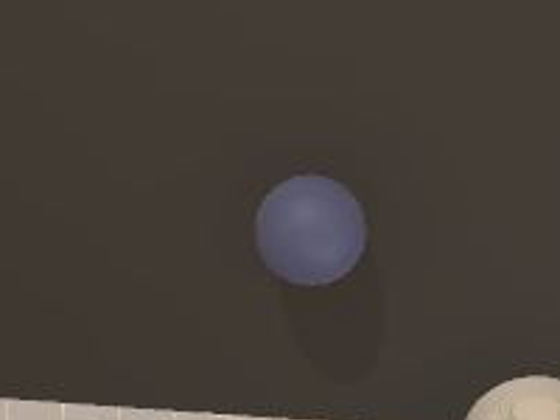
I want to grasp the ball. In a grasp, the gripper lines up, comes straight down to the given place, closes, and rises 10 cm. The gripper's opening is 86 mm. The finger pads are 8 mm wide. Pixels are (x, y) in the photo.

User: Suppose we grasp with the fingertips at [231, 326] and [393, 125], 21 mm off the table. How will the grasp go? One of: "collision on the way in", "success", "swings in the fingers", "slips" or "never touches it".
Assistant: success
